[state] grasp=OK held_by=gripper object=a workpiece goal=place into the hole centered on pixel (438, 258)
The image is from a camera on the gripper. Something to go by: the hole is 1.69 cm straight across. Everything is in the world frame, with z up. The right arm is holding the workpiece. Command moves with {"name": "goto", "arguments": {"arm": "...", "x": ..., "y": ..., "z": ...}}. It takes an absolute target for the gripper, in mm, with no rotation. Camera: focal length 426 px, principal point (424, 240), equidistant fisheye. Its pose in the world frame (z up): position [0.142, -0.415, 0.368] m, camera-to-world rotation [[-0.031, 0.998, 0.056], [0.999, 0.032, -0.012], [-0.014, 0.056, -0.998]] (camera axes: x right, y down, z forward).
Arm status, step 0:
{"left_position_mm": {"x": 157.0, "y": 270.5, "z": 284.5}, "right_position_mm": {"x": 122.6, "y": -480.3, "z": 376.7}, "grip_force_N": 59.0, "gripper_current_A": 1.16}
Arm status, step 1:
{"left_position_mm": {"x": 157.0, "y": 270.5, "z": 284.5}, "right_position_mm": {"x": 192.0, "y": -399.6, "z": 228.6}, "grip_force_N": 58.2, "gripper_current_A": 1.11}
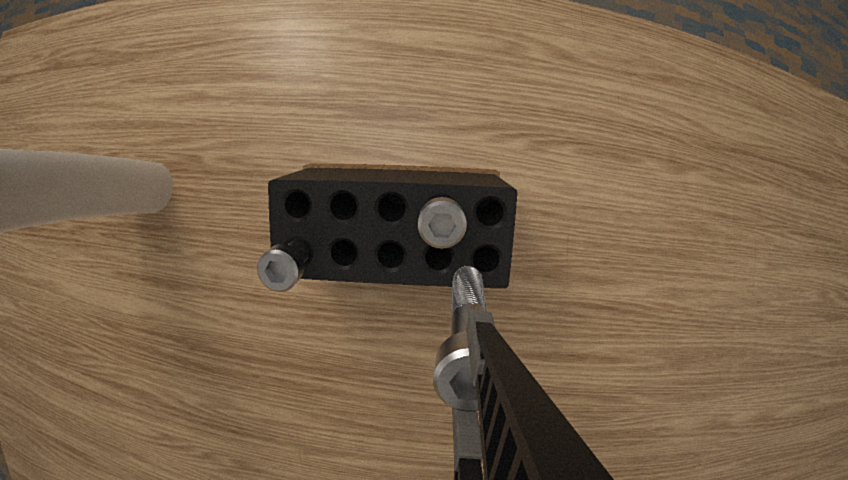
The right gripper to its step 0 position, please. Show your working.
Now at {"x": 192.0, "y": -399.6, "z": 228.6}
Move by {"x": -69.4, "y": -80.7, "z": 148.1}
x: 192.0 - 69.4 = 122.6
y: -399.6 - 80.7 = -480.3
z: 228.6 + 148.1 = 376.7
Final answer: {"name": "goto", "arguments": {"arm": "right", "x": 122.6, "y": -480.3, "z": 376.7}}
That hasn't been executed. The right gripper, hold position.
{"name": "goto", "arguments": {"arm": "right", "x": 192.0, "y": -399.6, "z": 228.6}}
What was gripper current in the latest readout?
1.11 A
